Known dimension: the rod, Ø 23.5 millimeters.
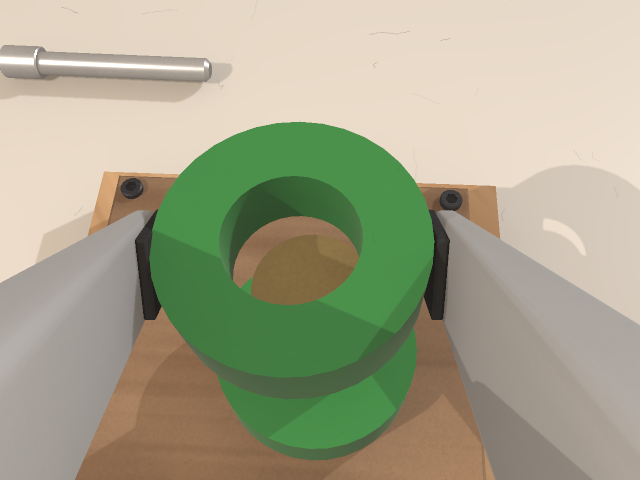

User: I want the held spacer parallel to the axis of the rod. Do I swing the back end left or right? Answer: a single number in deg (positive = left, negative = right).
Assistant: -2
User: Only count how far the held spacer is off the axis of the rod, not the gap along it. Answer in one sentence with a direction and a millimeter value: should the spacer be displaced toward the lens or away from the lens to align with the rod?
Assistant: It should be displaced 1.9 mm toward the lens.
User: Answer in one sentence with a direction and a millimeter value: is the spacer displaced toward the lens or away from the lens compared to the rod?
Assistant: It is displaced 1.9 mm away from the lens.
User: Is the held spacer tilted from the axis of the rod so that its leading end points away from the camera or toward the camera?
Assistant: Away
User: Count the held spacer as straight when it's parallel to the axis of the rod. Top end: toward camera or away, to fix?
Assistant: away
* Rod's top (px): [311, 288]
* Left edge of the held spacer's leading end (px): [171, 284]
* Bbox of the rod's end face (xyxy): [251, 234, 372, 346]
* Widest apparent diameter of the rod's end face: 122 px
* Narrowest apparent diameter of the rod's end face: 111 px
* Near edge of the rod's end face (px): [317, 346]
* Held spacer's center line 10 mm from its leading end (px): [292, 249]
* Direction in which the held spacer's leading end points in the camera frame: [0.05, 0.44, 0.90]
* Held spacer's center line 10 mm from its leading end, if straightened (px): [294, 247]
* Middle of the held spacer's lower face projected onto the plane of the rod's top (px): [297, 280]
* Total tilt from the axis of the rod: 2°
